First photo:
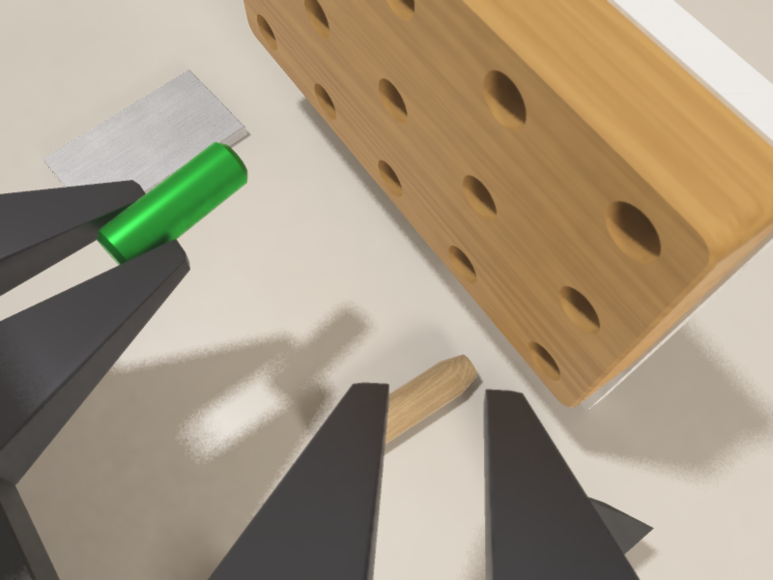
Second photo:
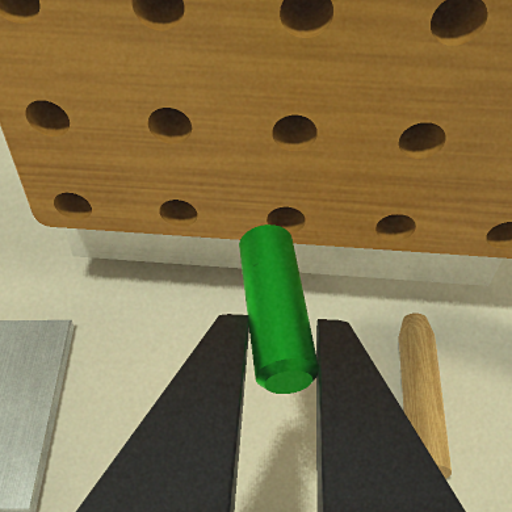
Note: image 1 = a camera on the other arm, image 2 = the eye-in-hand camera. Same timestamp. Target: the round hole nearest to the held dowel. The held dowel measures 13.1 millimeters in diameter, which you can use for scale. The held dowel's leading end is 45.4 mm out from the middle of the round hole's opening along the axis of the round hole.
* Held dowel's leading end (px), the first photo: [235, 159]
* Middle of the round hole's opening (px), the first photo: [392, 101]
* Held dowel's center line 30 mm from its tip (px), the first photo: [141, 232]
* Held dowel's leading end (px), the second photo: [264, 238]
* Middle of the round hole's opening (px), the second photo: [294, 133]
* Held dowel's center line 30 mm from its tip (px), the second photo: [282, 343]
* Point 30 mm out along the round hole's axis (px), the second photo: [292, 203]
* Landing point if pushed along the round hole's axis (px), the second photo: [273, 125]
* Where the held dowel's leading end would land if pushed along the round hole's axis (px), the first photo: [378, 80]

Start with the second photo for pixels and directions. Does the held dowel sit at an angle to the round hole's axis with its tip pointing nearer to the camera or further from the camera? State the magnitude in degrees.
Nearer, 1 degree

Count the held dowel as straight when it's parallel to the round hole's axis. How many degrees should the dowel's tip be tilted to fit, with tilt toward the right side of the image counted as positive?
10°

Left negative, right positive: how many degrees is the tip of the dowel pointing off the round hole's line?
-10°

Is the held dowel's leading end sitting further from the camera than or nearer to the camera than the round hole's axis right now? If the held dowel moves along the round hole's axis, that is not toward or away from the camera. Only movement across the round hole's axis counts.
Nearer

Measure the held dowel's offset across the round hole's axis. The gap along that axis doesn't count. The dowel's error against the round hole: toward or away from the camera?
Toward

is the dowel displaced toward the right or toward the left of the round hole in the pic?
toward the left

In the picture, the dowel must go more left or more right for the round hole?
More right
